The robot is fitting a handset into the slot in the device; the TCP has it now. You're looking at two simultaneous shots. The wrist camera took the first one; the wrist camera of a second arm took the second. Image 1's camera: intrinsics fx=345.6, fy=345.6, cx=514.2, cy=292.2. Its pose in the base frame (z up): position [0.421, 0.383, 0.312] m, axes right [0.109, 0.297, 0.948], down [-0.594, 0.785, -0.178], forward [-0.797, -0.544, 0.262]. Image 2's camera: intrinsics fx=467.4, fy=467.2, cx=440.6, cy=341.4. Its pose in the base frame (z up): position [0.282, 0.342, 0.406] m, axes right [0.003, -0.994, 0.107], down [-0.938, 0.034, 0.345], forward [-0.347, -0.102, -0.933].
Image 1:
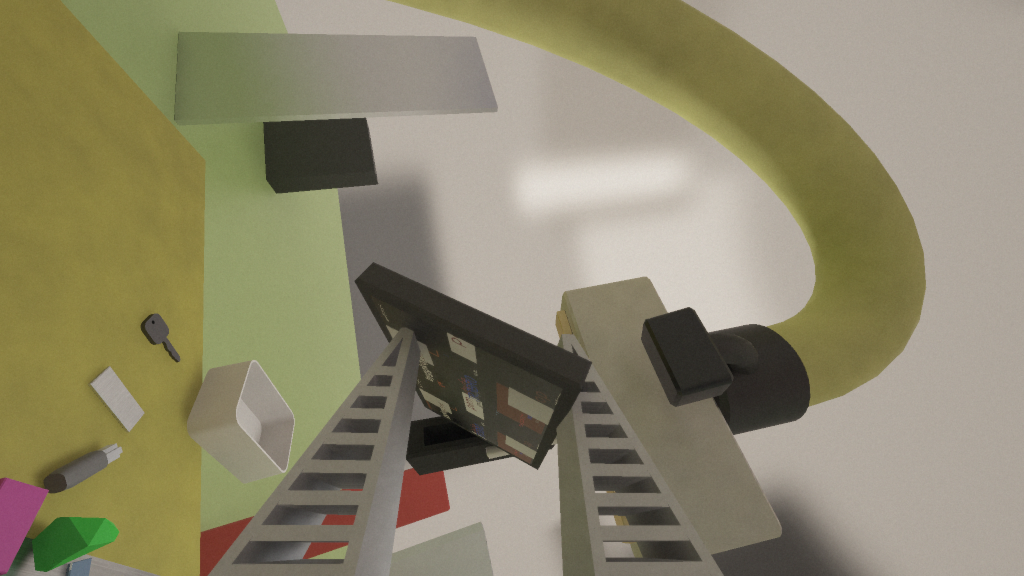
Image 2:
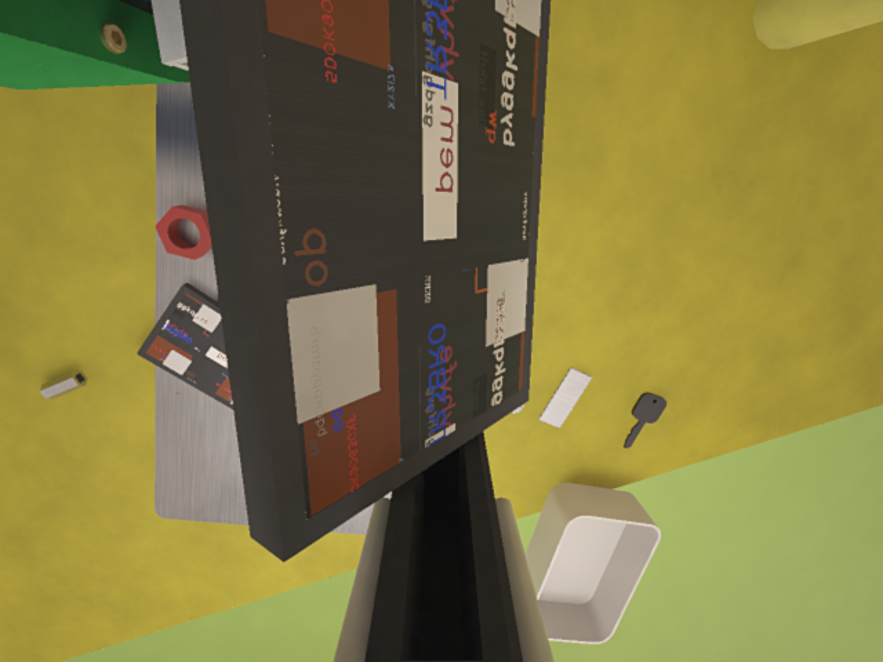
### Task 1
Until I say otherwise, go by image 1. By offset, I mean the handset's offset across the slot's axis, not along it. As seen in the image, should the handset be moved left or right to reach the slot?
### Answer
Right
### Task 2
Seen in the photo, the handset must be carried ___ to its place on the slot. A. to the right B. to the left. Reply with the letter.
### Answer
A
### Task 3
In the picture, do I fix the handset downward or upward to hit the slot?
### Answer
Fix it upward in the picture.
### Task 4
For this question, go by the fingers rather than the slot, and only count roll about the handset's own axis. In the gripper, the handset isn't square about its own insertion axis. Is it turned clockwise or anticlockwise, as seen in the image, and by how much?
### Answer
clockwise, 27°
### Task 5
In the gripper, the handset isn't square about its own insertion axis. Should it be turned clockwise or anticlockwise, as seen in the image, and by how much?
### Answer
anticlockwise, 27°
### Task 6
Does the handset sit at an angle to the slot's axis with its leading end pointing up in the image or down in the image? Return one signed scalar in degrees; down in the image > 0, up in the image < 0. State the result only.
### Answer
-1
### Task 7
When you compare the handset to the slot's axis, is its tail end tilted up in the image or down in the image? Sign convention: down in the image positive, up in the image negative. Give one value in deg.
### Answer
1
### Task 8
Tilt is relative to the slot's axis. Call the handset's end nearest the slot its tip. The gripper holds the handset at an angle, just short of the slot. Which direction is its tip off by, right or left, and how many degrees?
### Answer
Right, 3 degrees
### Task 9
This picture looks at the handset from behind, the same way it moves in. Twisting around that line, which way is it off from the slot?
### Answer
Clockwise.
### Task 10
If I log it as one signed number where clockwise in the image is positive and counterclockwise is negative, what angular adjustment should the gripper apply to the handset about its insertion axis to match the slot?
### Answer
-38°
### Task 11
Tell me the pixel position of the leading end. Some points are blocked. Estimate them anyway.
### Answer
x=482, y=430
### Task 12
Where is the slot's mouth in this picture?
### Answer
x=489, y=424
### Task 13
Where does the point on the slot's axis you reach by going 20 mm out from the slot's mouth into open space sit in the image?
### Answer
x=490, y=413
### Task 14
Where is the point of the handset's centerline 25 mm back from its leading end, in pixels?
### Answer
x=480, y=416
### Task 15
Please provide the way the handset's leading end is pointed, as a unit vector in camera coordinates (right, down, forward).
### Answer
[-0.03, 0.58, 0.81]
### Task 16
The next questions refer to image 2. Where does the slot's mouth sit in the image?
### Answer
x=441, y=479
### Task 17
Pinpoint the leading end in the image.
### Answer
x=426, y=455
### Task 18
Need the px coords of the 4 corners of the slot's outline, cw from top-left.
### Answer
x=422, y=397, x=459, y=397, x=483, y=660, x=400, y=660
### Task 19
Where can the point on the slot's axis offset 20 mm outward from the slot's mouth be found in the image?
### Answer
x=441, y=379
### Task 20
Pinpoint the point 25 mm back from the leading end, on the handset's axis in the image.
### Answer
x=424, y=328
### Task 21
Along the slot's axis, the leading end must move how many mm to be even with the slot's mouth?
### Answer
2.5 mm
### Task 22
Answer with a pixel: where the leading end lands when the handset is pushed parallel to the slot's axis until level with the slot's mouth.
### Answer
x=426, y=466
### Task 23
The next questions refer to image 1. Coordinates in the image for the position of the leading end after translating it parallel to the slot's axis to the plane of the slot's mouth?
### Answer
x=482, y=431
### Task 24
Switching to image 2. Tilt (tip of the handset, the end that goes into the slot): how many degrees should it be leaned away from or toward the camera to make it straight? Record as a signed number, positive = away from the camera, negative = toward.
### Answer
3°
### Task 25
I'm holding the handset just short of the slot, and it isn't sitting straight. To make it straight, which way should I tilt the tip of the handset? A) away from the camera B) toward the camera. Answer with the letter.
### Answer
A
